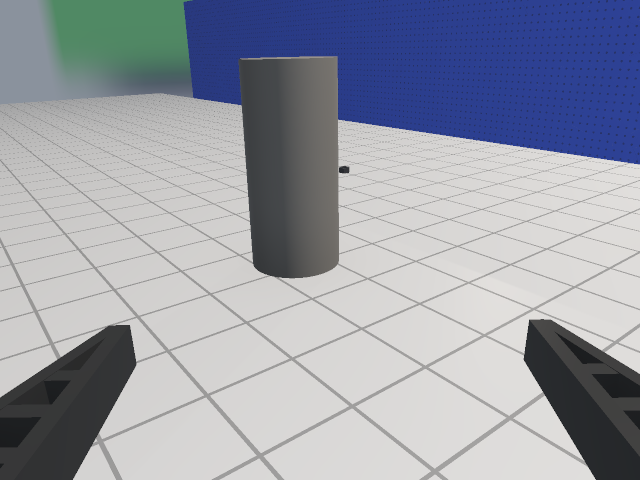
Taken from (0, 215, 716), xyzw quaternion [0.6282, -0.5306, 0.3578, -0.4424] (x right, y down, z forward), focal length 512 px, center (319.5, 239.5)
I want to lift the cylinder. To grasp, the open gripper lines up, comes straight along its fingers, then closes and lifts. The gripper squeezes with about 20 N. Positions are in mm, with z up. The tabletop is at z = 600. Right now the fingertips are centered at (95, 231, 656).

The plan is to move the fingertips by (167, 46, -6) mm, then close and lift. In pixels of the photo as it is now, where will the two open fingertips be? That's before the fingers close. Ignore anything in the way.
(216, 180) and (376, 177)

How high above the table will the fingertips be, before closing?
50 mm

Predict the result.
It's held firmly, and lifts cleanly.

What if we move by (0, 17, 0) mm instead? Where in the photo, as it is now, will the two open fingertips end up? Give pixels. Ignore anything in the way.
(65, 339) and (447, 333)

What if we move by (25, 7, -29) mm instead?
(171, 382) and (471, 378)

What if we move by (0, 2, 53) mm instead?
(79, 94) and (549, 84)

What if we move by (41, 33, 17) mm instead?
(93, 209) and (387, 204)
